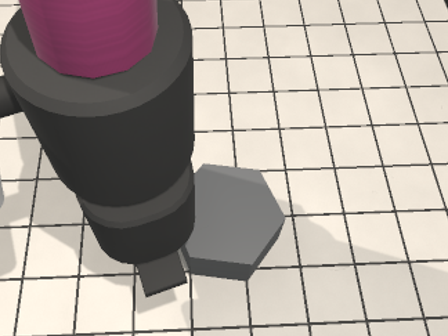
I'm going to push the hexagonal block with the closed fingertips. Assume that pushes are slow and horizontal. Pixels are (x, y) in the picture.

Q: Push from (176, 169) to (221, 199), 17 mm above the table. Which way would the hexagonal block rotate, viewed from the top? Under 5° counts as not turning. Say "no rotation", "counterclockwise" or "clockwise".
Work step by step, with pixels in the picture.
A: In the picture, it goes mostly right.
The center of mass is at (225, 221).
The push's line passes above the center of mass.
Pushing right, above the center of mass, turns it clockwise.
Answer: clockwise
